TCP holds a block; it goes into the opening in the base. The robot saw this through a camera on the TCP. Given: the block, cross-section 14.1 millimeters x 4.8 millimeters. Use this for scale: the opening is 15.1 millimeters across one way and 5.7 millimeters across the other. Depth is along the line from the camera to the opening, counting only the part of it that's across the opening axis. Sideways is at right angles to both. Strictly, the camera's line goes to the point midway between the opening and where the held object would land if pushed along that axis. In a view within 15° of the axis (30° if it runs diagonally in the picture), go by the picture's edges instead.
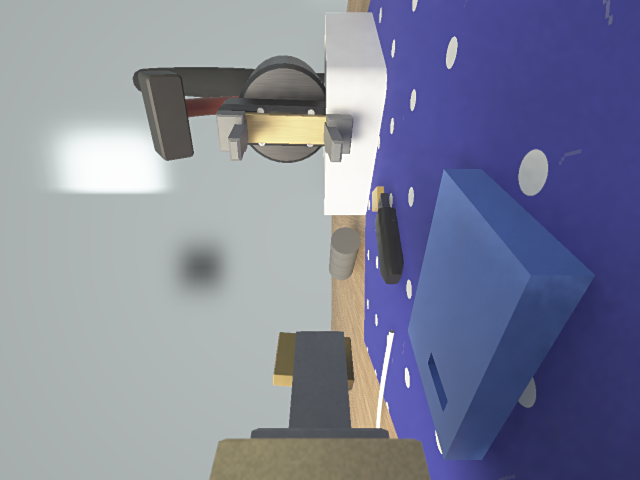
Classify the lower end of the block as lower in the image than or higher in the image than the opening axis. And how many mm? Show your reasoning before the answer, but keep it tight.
Leading end at x=351, y=362, opening at x=436, y=380
Gap along the axis ≈ 24.0 mm
Pushed straight in, it lands at x=437, y=362
Its miss has a component of 18.3 px up in the image
Scale that way ≈ 3.89 px/mm
Offset = 18.3 / 3.89 = 4.7 mm
=> higher, 4.7 mm

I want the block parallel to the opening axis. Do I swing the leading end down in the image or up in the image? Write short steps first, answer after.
Leading end at x=351, y=362
20 mm back along its center line: x=279, y=357
If it were straight, that would be at x=279, y=362
The difference has a component of 4.9 px up in the image
At about 3.84 px/mm, that's 4.9 / 3.84 = 1.3 mm
Its back end leans asin(1.3 / 20) = 4° that way, so its leading end points down in the image
=> up

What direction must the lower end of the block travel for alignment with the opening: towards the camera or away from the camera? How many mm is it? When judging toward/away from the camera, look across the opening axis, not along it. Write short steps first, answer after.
Leading end at x=351, y=362, opening at x=436, y=380
Gap along the axis ≈ 24.0 mm
Pushed straight in, it lands at x=437, y=362
Its miss has a component of 2.5 px towards the camera
Scale that way ≈ 1.19 px/mm
Offset = 2.5 / 1.19 = 2.1 mm
=> away, 2.1 mm

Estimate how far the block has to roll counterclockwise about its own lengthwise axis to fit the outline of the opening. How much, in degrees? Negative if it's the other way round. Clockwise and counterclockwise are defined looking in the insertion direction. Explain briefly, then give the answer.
Across its leading end, its midline runs from x=349, y=342 to x=353, y=385
Matched to the opening, that would run from x=349, y=341 to x=353, y=386
So it's rolled about 1° counterclockwise
=> -1

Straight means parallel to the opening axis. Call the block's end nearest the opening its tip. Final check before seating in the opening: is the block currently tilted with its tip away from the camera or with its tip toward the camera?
It is tilted with its tip 5° away from the camera.

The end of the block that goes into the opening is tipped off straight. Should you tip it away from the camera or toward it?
toward
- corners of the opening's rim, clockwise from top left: x=431, y=351, x=447, y=401, x=443, y=413, x=427, y=363
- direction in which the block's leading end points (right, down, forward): [0.99, 0.09, 0.05]
